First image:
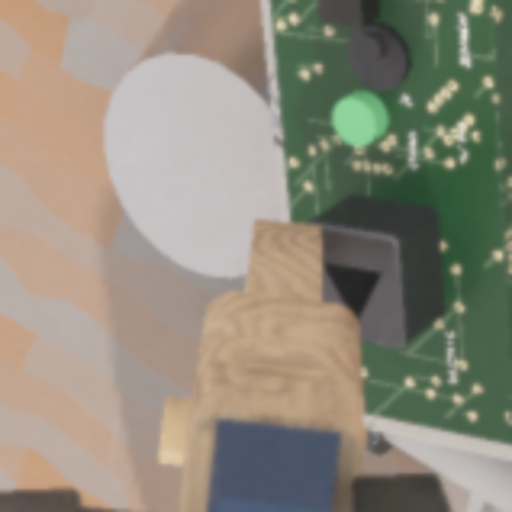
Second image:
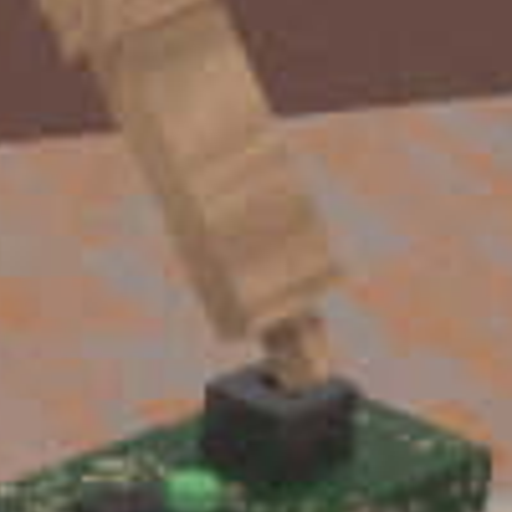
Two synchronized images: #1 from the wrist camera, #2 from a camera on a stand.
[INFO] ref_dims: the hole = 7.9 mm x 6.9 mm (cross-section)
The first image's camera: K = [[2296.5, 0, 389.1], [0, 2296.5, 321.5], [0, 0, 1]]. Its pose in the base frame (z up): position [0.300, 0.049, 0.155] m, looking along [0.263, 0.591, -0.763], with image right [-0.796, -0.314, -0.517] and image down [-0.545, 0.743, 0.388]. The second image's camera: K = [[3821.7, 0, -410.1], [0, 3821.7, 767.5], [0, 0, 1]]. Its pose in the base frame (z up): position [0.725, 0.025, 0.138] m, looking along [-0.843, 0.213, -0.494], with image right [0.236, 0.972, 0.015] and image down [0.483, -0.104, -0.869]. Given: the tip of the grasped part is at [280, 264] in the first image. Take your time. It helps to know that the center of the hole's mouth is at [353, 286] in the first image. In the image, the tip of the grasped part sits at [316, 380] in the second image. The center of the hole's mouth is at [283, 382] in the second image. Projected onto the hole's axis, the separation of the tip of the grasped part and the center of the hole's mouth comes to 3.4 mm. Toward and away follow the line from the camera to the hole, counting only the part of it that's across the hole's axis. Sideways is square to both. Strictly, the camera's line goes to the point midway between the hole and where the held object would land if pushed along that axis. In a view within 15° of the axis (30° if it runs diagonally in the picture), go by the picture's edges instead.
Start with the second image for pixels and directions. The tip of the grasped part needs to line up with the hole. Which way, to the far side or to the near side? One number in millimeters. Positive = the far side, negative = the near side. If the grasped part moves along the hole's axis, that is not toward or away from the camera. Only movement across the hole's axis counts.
6.4

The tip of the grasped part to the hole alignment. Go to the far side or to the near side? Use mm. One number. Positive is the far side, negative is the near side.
6.4

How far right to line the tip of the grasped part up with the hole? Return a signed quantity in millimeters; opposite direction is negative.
-3.5

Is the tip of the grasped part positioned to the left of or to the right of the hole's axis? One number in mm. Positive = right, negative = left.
3.5

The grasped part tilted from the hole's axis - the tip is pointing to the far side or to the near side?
near side

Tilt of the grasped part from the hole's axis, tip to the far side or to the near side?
near side

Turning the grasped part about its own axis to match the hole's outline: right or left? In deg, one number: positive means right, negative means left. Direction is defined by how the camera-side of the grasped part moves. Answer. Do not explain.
9.7

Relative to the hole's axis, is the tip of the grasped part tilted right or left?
right

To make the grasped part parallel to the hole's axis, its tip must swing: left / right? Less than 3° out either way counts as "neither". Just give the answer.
left
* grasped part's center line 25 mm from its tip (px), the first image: [277, 333]
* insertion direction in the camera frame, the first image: [0.52, -0.39, 0.76]
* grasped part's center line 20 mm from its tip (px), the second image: [238, 211]
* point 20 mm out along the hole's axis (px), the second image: [302, 210]
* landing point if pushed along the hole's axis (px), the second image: [313, 409]
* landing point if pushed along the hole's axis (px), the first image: [298, 252]
